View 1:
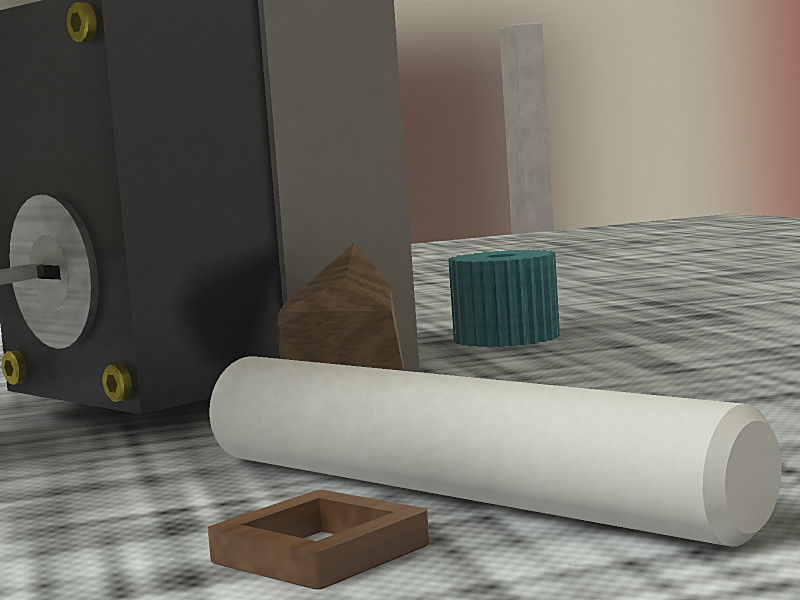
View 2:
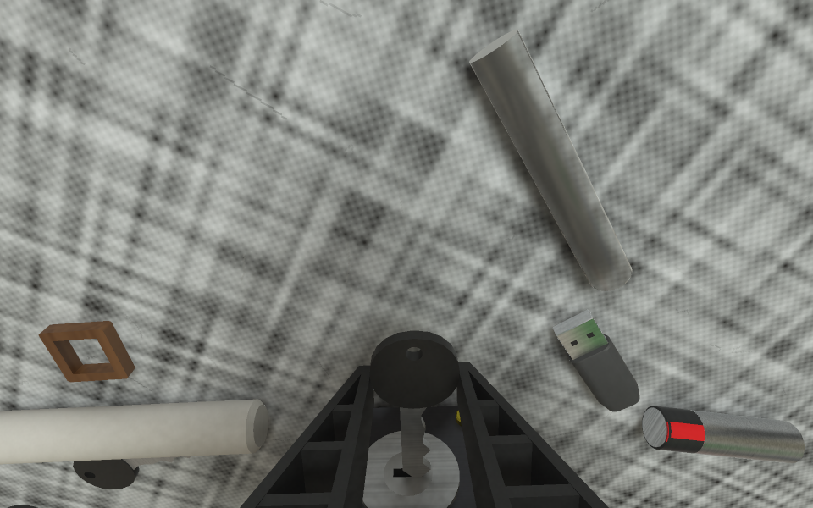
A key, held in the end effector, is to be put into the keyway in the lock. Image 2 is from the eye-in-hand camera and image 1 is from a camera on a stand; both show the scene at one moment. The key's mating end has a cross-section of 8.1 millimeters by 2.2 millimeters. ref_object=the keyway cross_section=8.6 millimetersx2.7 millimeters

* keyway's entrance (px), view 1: (48, 272)
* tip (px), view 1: (40, 269)
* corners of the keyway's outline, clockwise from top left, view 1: (36, 264), (59, 265), (61, 279), (37, 278)
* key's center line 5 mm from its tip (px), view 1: (16, 273)
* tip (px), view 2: (417, 473)
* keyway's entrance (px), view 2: (408, 472)
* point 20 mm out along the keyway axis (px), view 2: (405, 424)
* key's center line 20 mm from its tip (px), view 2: (415, 422)
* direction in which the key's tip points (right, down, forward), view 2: [0.02, 0.89, 0.45]
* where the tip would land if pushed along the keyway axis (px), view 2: (417, 474)
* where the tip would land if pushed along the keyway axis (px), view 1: (41, 269)
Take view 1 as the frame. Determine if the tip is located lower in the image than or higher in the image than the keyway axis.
higher
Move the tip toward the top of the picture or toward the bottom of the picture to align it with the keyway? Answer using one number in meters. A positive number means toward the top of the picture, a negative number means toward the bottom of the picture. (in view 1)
-0.0007
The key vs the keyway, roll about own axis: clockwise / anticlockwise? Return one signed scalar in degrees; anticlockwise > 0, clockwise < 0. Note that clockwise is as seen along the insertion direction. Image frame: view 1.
1
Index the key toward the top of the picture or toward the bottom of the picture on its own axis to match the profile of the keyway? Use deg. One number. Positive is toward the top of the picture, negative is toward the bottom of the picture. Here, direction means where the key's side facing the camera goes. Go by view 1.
-1
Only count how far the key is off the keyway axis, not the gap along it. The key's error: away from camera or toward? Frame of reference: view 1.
Away from the camera.
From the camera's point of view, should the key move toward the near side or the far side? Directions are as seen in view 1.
Toward the near side.
